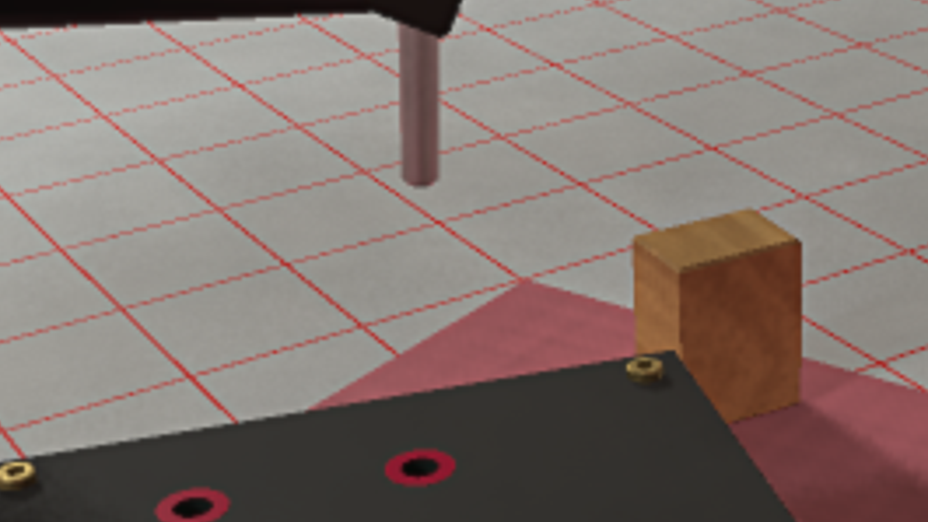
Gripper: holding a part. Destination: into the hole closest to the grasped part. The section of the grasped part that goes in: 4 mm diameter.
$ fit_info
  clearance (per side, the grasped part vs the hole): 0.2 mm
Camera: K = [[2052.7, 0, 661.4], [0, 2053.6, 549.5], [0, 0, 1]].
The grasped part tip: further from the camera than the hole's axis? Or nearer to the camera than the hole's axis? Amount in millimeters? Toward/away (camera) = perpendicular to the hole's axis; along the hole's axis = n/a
0.3 mm further
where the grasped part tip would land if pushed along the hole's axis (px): (447, 463)
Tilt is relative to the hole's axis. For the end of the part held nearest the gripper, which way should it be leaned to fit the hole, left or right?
left
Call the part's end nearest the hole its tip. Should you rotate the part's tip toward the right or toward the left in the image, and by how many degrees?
Toward the right, 4°
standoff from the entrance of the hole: 33.6 mm
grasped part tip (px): (420, 182)
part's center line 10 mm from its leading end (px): (419, 88)
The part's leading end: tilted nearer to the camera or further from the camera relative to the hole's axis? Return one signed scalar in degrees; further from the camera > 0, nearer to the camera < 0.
0
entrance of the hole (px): (420, 467)
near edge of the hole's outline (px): (421, 477)
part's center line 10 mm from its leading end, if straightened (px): (411, 89)
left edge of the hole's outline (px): (400, 469)
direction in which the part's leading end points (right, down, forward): [-0.05, 0.85, 0.52]
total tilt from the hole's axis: 4 deg
